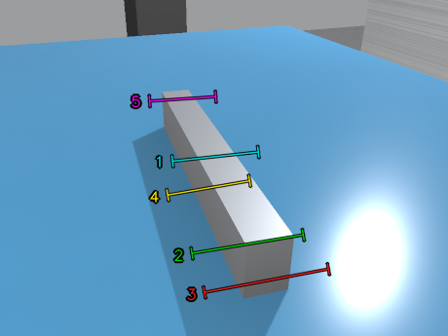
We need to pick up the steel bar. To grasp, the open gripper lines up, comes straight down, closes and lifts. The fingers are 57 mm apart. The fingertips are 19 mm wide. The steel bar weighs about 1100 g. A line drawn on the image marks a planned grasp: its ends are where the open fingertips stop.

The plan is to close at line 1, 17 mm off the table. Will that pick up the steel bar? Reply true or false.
true
